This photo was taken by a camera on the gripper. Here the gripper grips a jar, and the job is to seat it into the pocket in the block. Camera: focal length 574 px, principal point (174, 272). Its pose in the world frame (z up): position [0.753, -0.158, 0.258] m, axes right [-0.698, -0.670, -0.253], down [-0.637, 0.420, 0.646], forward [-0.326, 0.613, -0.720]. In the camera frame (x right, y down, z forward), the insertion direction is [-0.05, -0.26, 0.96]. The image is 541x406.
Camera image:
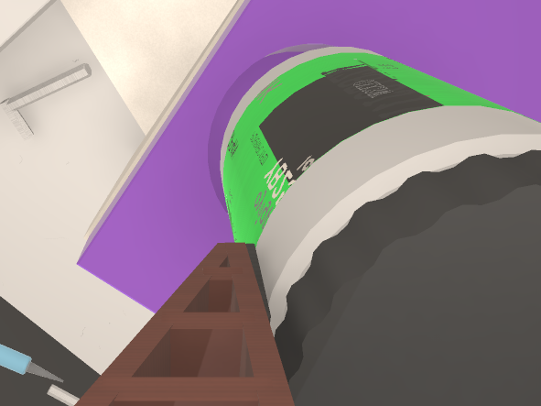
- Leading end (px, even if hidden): (324, 157)
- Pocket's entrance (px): (308, 151)
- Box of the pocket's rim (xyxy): [207, 43, 407, 250]
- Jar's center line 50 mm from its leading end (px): (375, 222)
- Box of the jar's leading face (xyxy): [226, 53, 424, 246]
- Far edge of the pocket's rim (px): (402, 173)
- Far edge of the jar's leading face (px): (415, 179)
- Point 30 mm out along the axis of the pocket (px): (337, 158)
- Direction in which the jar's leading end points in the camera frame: [0.00, -0.47, 0.88]
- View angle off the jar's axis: 22°
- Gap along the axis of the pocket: 15.3 mm
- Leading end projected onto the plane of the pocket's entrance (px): (310, 154)
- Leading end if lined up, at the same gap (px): (322, 154)
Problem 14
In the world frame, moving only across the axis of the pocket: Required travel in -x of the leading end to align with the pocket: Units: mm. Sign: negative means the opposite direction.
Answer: -1.2
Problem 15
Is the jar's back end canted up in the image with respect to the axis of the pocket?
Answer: No
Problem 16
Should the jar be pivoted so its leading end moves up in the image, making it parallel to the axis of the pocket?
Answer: No
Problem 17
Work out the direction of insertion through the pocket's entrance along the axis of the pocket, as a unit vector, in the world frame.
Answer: [-0.11, 0.51, -0.85]
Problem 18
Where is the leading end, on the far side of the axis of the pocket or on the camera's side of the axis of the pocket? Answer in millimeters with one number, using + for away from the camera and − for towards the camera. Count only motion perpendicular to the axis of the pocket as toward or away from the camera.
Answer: +1.0
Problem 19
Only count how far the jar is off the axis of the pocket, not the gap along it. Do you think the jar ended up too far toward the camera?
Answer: No
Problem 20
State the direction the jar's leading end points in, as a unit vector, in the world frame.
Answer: [0.01, 0.34, -0.94]
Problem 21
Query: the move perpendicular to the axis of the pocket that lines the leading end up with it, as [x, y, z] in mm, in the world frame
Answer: [1.2, 0.0, -0.1]
